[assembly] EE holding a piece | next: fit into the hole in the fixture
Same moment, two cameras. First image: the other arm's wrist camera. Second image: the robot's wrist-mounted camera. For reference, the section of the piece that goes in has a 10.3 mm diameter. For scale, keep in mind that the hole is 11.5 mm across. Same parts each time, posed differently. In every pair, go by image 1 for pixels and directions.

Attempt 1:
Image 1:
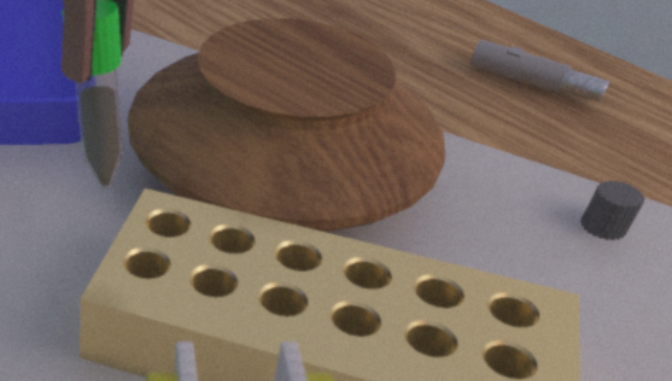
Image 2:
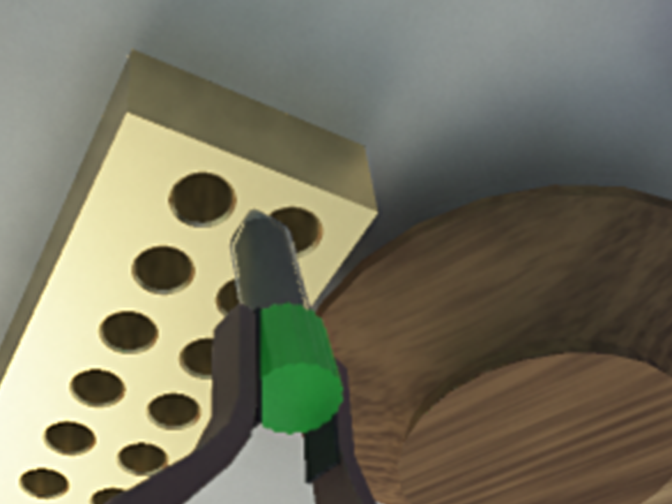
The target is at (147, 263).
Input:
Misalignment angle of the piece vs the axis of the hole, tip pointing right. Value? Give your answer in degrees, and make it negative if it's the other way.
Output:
6
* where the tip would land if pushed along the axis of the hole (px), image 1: (103, 243)

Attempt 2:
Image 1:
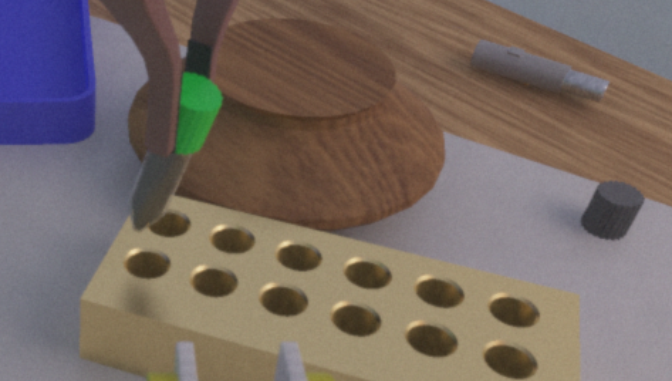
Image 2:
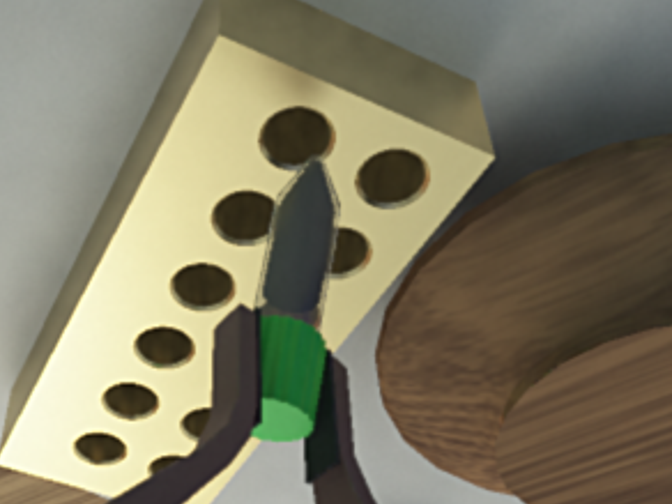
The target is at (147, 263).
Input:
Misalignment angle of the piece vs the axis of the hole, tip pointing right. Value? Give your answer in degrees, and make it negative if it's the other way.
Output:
-14
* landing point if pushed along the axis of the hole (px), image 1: (135, 257)

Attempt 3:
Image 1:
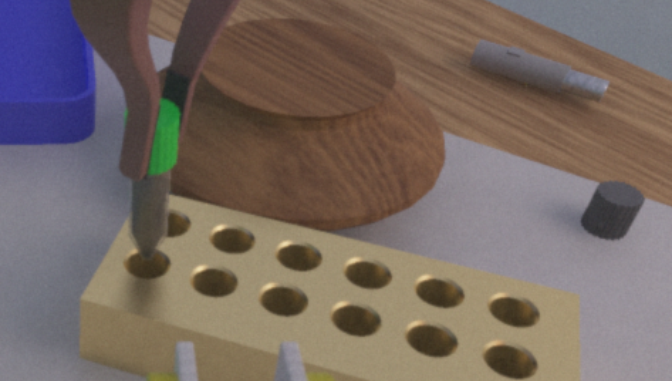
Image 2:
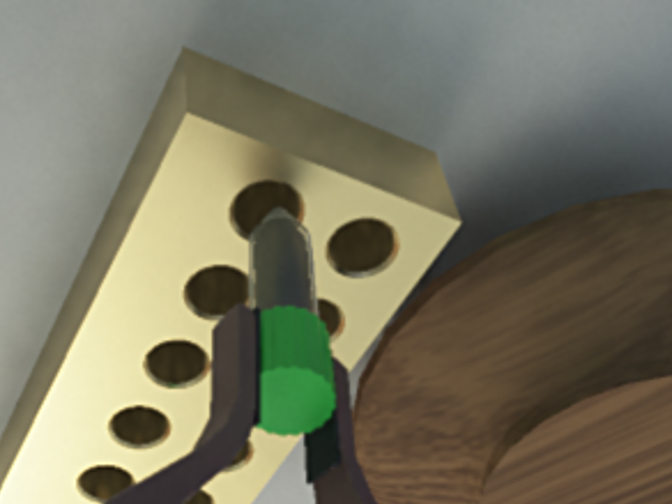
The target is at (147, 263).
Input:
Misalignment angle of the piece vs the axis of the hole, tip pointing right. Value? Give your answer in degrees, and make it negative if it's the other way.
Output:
2
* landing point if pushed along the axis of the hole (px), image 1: (146, 258)
